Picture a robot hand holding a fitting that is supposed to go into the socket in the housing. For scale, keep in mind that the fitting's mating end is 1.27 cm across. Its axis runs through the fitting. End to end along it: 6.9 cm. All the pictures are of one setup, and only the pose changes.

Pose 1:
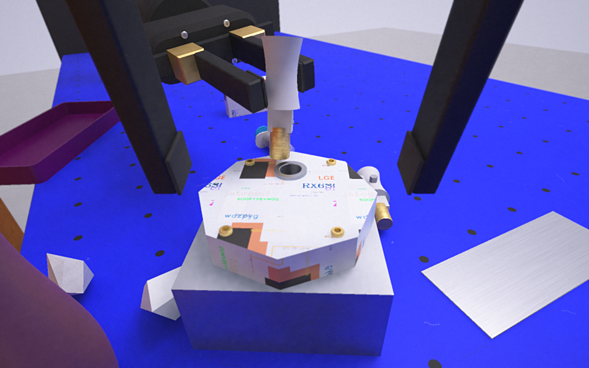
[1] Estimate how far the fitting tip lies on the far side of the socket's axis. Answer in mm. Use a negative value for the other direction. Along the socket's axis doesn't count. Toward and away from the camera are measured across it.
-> 10
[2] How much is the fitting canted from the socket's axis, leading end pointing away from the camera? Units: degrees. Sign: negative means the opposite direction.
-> -11

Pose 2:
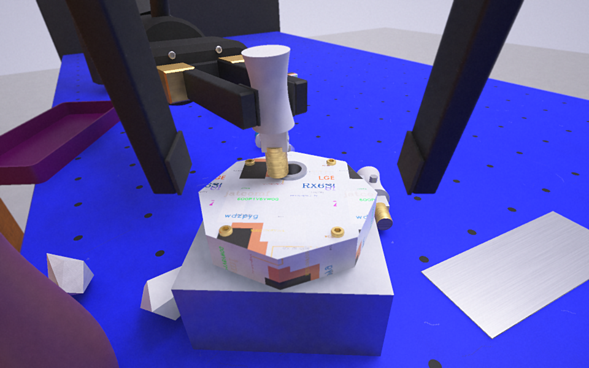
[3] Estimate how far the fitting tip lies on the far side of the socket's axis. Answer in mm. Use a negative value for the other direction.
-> -6
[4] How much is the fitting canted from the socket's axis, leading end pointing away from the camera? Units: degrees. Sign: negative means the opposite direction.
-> 3

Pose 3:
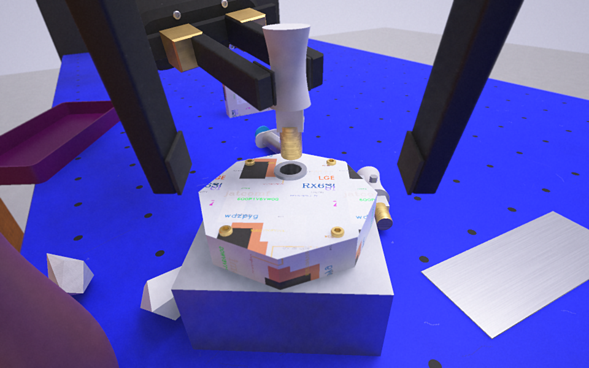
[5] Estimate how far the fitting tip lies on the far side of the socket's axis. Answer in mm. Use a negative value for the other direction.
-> -1
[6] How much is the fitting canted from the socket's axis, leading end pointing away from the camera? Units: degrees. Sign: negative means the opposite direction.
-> 0

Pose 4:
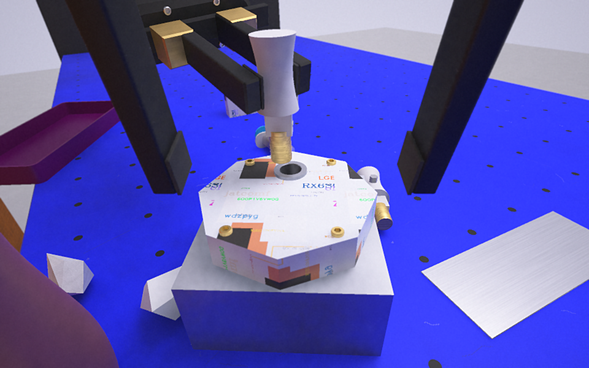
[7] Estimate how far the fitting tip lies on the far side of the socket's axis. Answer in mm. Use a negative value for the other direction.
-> 0
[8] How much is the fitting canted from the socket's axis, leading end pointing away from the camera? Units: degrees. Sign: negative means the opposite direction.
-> 1

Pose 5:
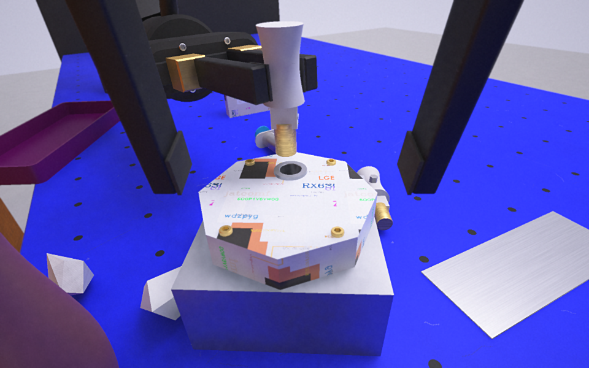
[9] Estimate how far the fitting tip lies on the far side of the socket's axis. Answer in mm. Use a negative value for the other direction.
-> 1
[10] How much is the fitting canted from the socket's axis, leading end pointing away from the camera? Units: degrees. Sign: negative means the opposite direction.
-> 0

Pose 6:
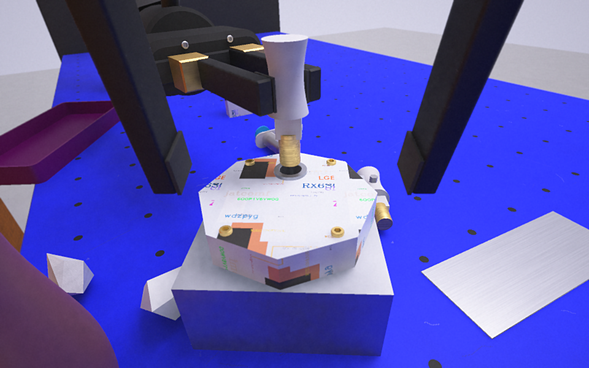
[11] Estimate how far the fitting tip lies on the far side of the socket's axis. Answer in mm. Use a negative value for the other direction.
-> 0
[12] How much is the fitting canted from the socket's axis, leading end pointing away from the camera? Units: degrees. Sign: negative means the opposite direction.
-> 0
